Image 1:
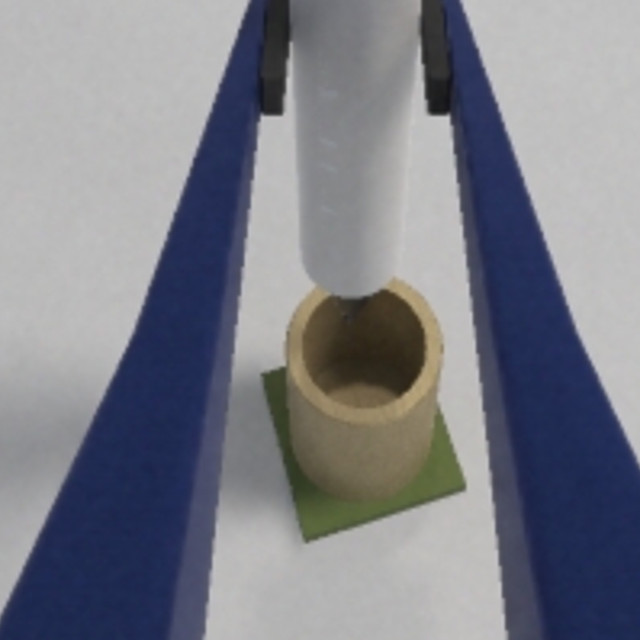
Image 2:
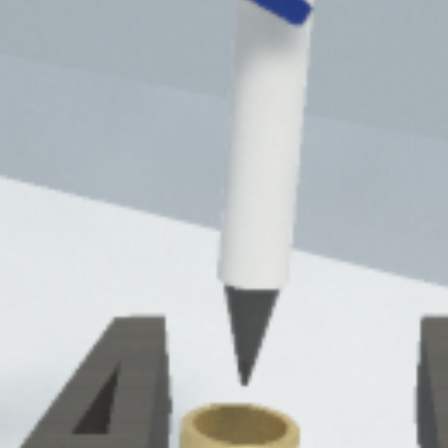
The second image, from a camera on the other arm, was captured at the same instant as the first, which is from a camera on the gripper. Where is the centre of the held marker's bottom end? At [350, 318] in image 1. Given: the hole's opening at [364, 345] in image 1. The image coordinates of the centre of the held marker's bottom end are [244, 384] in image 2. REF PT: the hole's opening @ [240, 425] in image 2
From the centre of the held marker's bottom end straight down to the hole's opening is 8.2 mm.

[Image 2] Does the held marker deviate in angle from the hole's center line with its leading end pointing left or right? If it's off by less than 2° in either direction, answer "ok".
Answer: ok
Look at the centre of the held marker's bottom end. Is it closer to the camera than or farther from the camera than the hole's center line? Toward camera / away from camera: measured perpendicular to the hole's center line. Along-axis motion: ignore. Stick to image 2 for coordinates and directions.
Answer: Farther
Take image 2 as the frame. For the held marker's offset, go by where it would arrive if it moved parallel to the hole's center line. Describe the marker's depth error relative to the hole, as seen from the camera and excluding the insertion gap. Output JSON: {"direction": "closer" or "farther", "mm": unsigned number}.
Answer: {"direction": "farther", "mm": 2.4}
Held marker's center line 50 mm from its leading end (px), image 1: [352, 152]
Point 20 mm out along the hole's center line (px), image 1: [366, 289]
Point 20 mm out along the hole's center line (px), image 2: [248, 335]
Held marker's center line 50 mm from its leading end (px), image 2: [262, 151]
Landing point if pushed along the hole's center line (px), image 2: [241, 420]
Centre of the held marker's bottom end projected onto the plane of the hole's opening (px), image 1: [349, 340]
